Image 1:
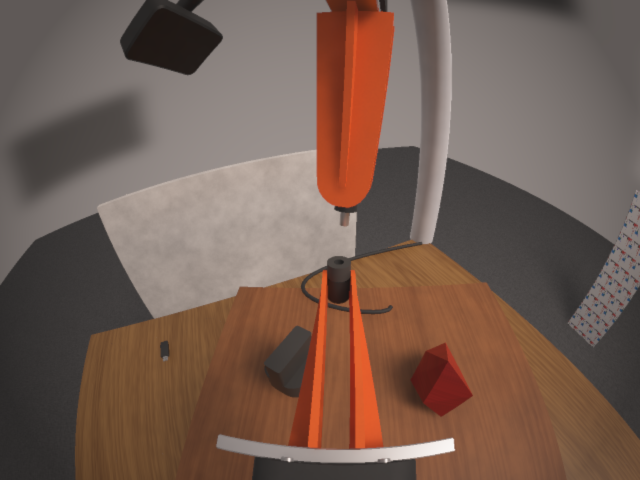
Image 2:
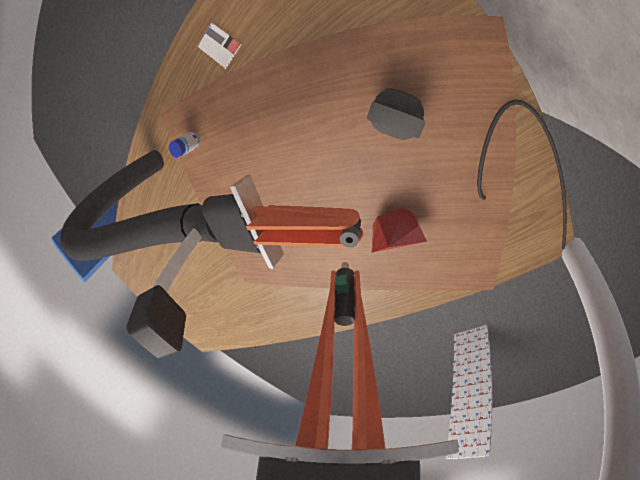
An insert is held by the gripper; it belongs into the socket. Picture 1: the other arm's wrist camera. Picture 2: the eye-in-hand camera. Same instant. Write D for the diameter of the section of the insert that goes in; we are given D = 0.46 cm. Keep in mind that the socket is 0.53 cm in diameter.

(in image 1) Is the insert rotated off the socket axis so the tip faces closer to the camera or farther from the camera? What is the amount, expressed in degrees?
7° closer
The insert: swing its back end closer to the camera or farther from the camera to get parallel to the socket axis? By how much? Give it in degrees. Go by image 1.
7° closer
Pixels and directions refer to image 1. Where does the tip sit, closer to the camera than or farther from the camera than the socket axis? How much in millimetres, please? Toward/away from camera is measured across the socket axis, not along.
0.5 mm closer
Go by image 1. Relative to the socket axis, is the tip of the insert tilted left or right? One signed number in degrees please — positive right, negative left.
-5
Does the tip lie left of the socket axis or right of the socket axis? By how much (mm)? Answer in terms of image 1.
2.2 mm right
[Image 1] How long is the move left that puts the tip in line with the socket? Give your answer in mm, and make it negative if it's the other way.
2.2
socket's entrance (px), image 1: (338, 262)
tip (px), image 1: (343, 224)
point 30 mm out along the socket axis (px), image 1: (339, 207)
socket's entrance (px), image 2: (349, 240)
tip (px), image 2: (344, 264)
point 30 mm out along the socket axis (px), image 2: (343, 271)
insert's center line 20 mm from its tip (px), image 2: (344, 290)
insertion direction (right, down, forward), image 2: [0.20, -0.62, 0.76]
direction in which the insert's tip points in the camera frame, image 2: [0.07, -0.67, 0.74]
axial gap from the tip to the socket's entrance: 21.3 mm
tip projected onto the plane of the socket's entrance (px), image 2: (349, 242)
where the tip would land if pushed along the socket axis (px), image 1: (343, 262)
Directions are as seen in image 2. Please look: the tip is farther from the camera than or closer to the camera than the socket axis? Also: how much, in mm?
2.3 mm farther
